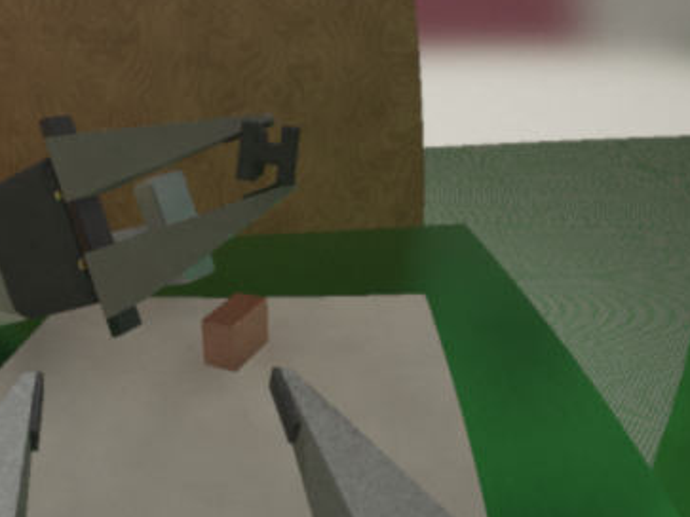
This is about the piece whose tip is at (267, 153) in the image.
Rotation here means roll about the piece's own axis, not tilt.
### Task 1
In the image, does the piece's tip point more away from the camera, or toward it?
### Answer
Toward

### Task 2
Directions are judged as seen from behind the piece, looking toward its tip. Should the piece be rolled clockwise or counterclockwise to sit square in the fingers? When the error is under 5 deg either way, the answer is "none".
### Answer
Clockwise

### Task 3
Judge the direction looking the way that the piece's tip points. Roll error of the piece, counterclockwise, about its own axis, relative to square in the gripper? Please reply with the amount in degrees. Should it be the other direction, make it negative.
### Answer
27
